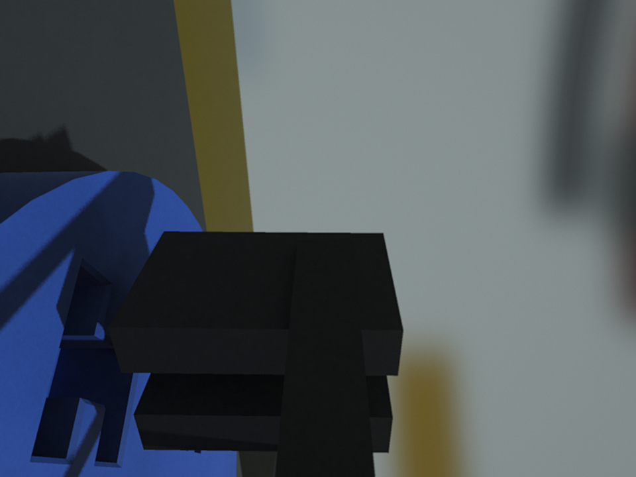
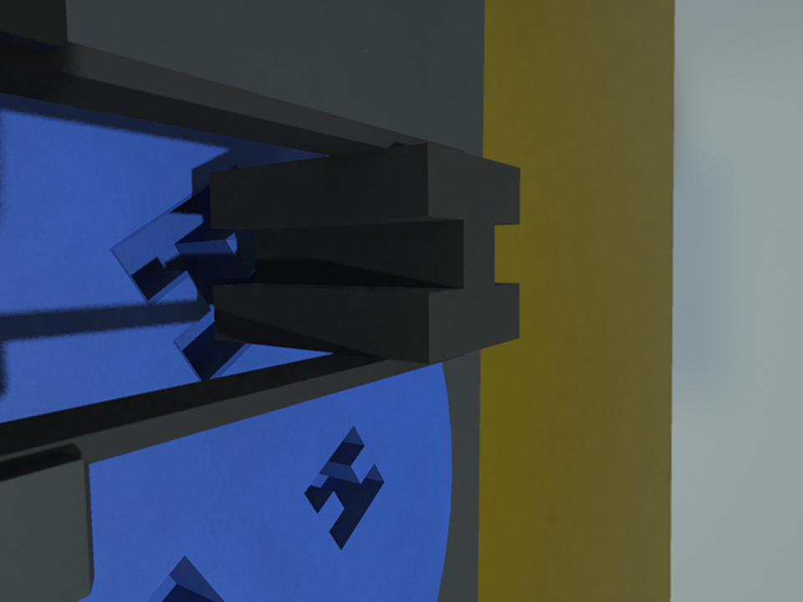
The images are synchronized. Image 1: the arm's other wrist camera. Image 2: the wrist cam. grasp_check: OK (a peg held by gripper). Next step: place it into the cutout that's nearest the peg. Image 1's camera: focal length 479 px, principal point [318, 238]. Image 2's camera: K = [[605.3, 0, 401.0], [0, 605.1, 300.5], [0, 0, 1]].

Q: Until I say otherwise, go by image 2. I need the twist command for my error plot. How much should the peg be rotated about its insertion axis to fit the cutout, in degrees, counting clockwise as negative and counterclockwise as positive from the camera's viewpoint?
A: 32.4°

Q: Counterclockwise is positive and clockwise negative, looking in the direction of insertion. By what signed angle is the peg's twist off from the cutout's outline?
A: -32.4°

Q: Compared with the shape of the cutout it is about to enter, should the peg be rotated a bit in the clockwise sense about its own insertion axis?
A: No

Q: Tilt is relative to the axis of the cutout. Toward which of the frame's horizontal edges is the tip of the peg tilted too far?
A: Toward the top edge

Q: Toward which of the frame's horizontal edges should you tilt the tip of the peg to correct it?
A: Toward the bottom edge

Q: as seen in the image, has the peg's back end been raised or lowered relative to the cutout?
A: it's been lowered.

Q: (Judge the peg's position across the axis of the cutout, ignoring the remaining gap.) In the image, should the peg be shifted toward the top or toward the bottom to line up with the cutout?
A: Toward the bottom

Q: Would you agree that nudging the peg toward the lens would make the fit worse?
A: No

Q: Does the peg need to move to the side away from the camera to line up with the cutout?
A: No

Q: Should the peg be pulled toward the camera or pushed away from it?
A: pulled
